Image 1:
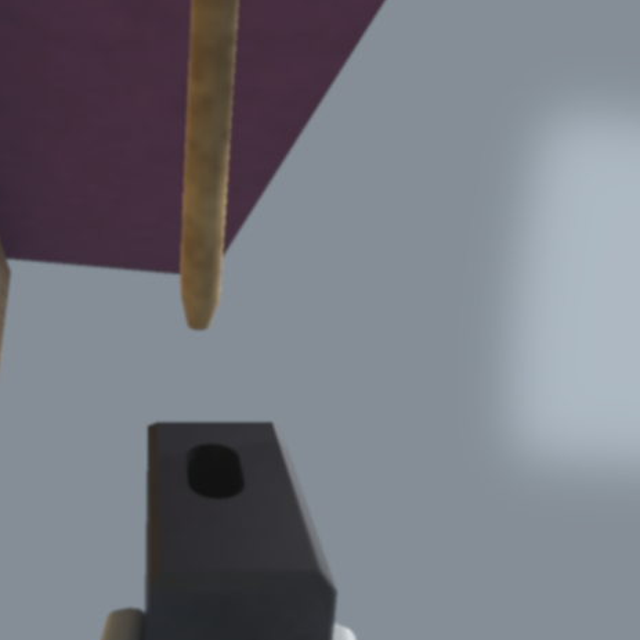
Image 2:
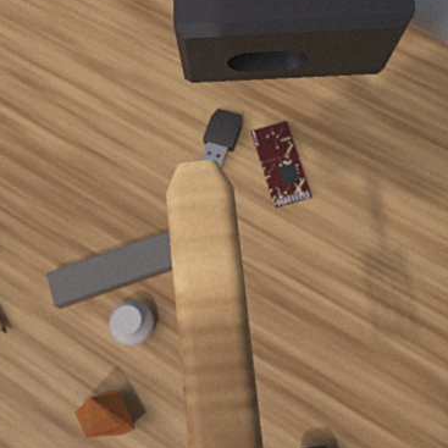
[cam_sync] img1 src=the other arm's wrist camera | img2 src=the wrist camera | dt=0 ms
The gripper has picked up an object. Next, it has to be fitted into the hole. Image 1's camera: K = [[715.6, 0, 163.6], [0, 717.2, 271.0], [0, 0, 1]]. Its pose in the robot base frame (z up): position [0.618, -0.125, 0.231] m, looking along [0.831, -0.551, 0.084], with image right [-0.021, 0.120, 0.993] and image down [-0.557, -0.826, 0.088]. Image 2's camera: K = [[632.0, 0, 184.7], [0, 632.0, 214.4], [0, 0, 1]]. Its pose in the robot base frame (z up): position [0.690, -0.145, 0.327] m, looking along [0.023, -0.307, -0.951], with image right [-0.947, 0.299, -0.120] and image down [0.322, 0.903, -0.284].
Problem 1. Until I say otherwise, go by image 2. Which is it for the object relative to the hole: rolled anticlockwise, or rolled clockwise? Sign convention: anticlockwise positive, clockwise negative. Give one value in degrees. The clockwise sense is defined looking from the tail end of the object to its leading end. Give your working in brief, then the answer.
Across its leading end, its midline runs from (177, 166) to (217, 161)
Matched to the hole, that would run from (177, 166) to (217, 161)
So it's rolled about 0°
Final answer: 0
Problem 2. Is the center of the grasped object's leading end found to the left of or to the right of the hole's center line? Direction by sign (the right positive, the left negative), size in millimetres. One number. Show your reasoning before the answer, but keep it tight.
Leading end at (197, 164), hole at (267, 61)
Gap along the axis ≈ 14.4 mm
Pushed straight in, it lands at (194, 69)
Its miss has a component of 72.6 px to the left
Scale that way ≈ 6.88 px/mm
Offset = 72.6 / 6.88 = 10.6 mm
Final answer: -10.6
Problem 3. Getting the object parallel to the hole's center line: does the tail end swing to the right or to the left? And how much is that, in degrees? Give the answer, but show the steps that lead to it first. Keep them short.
Leading end at (197, 164)
30 mm back along its center line: (218, 379)
If it were straight, that would be at (202, 380)
The difference has a component of 17.1 px to the right
At about 7.47 px/mm, that's 17.1 / 7.47 = 2.3 mm
Its tail end leans asin(2.3 / 30) = 4° that way, so its leading end points to the left
Final answer: 4° left
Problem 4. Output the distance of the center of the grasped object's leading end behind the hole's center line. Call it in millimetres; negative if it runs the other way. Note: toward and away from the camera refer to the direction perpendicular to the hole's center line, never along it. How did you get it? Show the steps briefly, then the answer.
Image 2: leading end at (197, 164), hole at (267, 61)
Image 1: leading end at (197, 320), hole at (214, 469)
Let g be the gap along the axis, d the offset away from image 2's camera, and s the offset to the right in image 2
s ≈ -10.5 mm
In image 2 it looks 13.5 mm out along the axis: 0.91 g + 0.41 d + 0.03 s = 13.5
In image 1 it looks -2.6 mm across the axis (right is positive): -0.99 d + 0.11 s = -2.6
Solving: g = 14.5 mm, d = 1.5 mm
Final answer: +1.5
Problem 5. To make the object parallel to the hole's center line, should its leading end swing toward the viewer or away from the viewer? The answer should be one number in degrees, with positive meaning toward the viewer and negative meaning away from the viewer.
+1
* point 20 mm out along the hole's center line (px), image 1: (219, 306)
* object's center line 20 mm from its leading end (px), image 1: (205, 160)
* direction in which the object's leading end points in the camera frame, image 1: [-0.03, 0.93, 0.36]
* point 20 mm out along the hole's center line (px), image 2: (273, 197)
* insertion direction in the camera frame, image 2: [-0.02, -0.98, 0.19]
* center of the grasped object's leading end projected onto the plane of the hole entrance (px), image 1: (195, 424)
